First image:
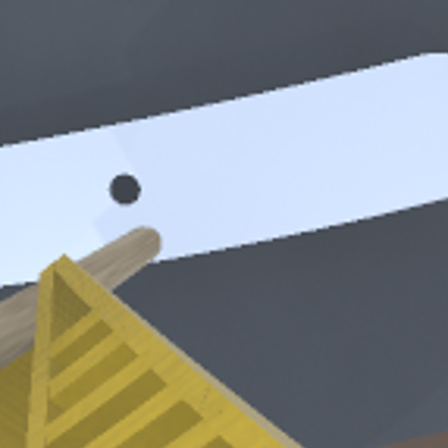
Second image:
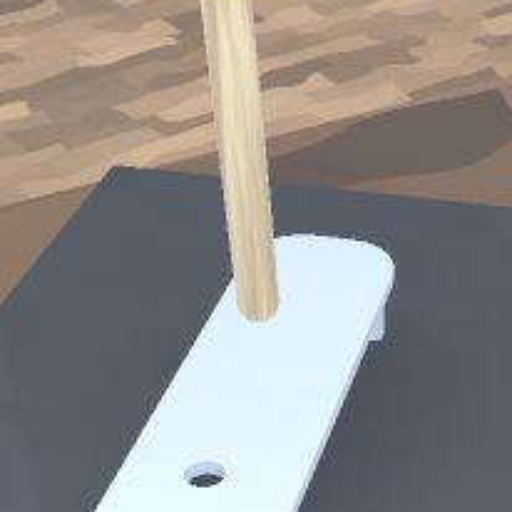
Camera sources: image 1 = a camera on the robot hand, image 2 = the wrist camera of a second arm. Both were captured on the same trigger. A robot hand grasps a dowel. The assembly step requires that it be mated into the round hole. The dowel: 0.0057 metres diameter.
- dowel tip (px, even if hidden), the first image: (147, 241)
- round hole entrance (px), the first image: (124, 189)
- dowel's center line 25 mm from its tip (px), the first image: (106, 268)
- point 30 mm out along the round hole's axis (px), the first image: (94, 203)
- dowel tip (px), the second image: (259, 317)
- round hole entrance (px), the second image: (204, 474)
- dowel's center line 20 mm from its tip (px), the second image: (246, 190)
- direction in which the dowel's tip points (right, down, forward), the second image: [0.01, 0.68, 0.73]
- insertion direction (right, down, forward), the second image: [0.00, 0.75, 0.66]
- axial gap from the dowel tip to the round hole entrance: 23.9 mm
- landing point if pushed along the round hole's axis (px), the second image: (270, 456)
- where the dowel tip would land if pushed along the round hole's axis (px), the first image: (164, 225)
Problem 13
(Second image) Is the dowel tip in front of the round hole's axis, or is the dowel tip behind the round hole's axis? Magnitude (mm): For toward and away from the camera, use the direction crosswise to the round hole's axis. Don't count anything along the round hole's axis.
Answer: behind, 2.9 mm
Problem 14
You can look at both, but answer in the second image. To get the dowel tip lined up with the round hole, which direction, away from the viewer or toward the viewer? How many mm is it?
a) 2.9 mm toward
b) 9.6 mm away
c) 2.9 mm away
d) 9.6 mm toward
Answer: a
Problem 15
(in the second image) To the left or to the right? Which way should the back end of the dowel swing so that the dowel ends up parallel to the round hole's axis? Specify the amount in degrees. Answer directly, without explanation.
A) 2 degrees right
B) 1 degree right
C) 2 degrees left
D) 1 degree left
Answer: A
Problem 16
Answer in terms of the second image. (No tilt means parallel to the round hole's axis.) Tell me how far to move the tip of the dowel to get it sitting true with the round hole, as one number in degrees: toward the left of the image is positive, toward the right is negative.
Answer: 2°
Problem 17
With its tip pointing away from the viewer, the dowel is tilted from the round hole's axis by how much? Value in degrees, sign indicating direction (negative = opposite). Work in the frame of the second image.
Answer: +5
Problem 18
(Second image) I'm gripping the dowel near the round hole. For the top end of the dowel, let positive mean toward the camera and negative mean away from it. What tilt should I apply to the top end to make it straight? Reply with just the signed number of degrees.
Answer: -5
